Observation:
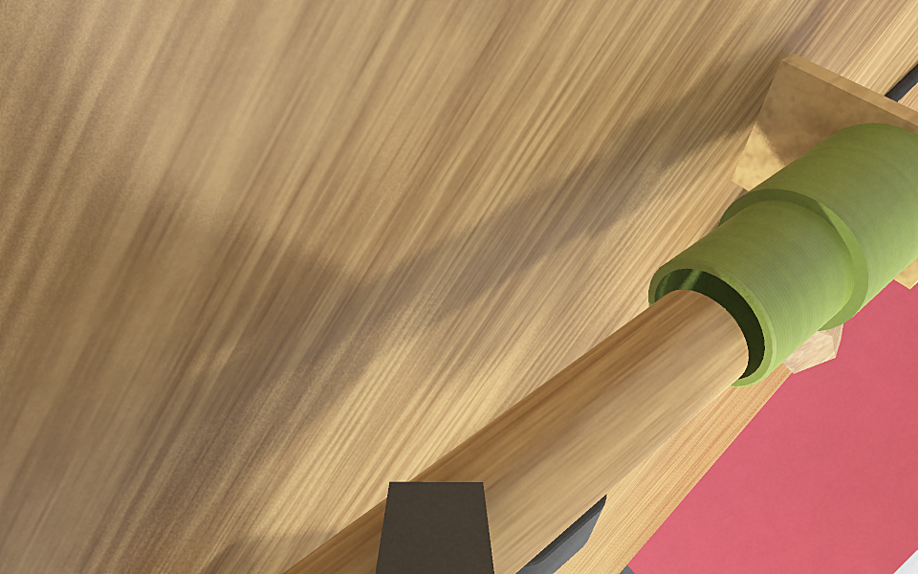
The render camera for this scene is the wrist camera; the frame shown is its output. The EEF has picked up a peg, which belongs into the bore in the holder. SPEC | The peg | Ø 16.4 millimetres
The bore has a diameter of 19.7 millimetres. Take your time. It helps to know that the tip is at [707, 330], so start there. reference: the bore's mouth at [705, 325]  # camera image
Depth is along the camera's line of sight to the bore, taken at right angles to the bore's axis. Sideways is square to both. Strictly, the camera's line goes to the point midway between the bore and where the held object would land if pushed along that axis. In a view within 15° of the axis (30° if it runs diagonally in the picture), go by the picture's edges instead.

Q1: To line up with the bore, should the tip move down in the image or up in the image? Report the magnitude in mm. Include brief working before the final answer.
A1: Tip at [707, 330], bore at [705, 325]
Gap along the axis ≈ 0.2 mm
Pushed straight in, it lands at [708, 330]
Its miss has a component of 5.4 px down in the image
Scale that way ≈ 6.68 px/mm
Offset = 5.4 / 6.68 = 0.8 mm
Final answer: Up, 0.8 mm
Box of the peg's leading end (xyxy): [674, 295, 743, 364]
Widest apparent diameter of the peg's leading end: 82 px
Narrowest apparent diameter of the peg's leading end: 53 px
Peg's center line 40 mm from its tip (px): [519, 480]
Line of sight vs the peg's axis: 49 deg
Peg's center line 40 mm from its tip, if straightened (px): [519, 480]
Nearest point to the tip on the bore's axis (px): [705, 325]
